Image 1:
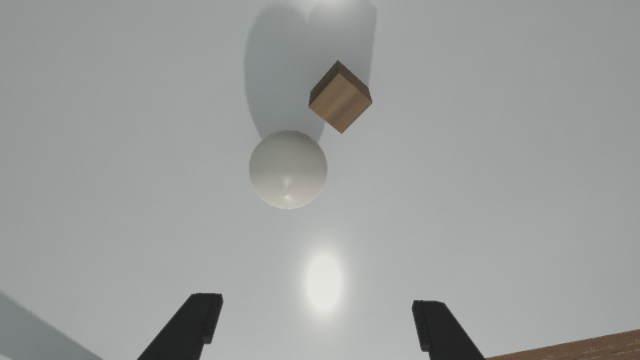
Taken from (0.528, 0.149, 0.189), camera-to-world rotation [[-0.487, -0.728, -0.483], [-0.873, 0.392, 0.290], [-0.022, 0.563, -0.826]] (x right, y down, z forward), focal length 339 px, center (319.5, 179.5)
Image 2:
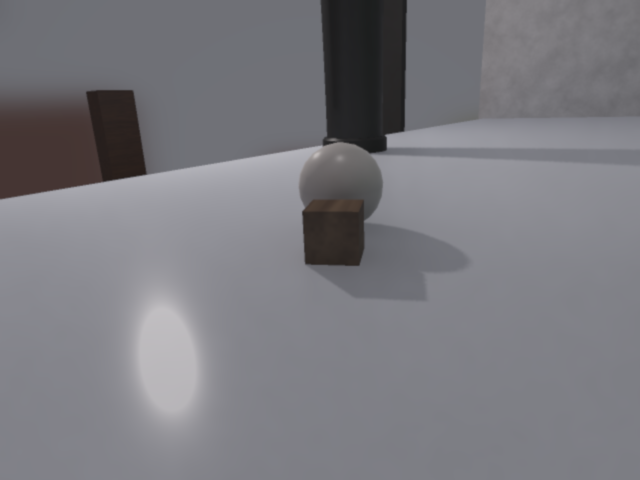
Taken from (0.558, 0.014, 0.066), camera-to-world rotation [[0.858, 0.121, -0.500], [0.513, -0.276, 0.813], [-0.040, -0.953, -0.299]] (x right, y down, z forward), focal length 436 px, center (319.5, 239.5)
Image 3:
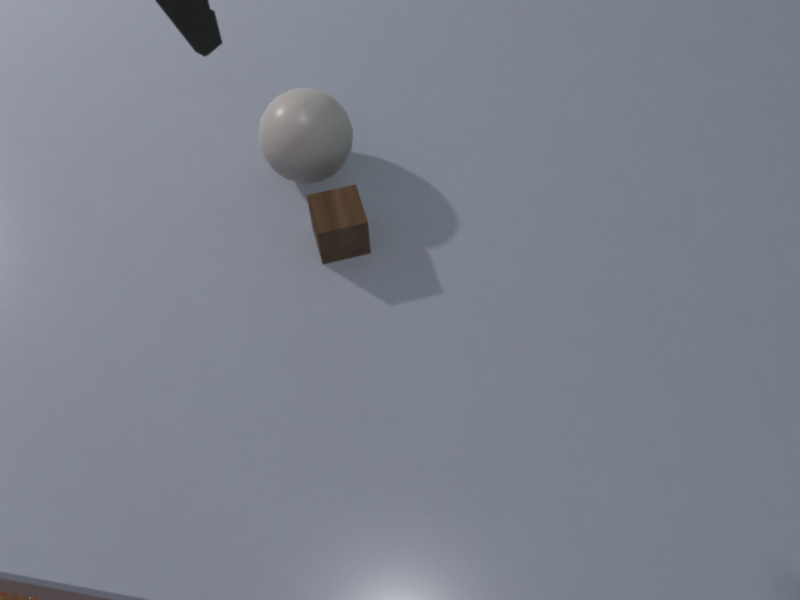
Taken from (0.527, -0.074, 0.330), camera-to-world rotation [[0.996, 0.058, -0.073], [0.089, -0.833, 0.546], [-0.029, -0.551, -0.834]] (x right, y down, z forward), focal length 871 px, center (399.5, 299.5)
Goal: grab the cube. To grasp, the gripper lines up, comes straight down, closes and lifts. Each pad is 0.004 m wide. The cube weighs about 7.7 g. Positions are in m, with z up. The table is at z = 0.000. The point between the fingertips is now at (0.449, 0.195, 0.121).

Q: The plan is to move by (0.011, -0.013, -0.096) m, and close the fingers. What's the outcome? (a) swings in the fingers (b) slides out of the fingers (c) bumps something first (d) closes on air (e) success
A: d
